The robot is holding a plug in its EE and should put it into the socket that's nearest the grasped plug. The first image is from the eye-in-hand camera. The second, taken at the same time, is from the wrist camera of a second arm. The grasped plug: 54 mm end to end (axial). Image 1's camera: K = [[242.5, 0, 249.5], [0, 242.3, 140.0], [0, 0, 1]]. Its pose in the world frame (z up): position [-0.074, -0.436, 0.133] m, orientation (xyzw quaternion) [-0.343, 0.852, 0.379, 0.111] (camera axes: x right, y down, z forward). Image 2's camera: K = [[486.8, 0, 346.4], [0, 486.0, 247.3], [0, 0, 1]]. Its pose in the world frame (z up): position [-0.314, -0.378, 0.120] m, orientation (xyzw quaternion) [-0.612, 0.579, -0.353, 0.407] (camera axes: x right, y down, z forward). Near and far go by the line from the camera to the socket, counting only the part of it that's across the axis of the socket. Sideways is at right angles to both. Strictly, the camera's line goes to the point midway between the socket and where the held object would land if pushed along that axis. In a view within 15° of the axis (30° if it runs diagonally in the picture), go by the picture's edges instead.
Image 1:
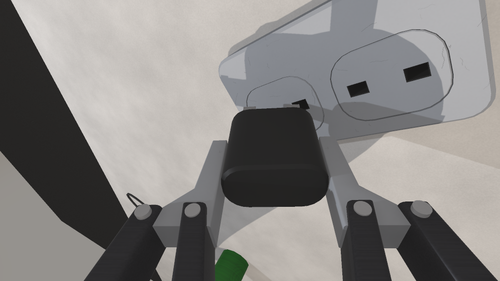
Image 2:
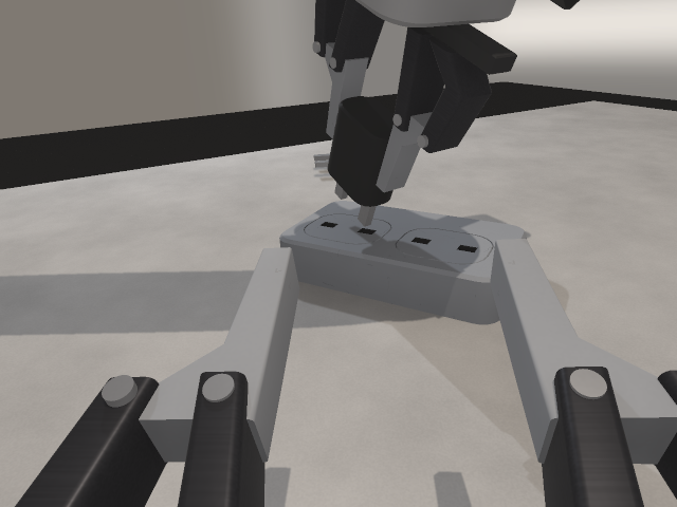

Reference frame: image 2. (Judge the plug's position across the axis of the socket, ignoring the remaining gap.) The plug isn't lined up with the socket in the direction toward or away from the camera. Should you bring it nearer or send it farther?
Nearer
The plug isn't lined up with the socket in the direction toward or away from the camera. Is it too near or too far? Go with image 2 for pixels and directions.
Too far
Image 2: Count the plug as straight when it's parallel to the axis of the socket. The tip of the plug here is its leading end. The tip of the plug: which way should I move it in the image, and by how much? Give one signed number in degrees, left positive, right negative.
-12°
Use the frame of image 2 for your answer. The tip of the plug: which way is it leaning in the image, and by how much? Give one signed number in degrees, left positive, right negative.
12°
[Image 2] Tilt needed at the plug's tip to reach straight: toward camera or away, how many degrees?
Toward, 21°
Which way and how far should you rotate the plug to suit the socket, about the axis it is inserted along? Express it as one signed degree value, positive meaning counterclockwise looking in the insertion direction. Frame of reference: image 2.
+27°
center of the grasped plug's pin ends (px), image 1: (271, 108)
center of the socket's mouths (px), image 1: (282, 110)
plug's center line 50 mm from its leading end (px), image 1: (273, 181)
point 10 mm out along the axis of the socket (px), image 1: (275, 120)
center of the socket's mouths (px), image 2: (347, 227)
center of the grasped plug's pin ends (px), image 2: (352, 208)
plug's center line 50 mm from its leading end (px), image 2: (373, 124)
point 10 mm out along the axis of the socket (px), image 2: (346, 209)
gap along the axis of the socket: 8.1 mm
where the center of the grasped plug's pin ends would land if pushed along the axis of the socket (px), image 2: (352, 223)
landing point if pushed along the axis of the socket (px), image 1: (277, 101)
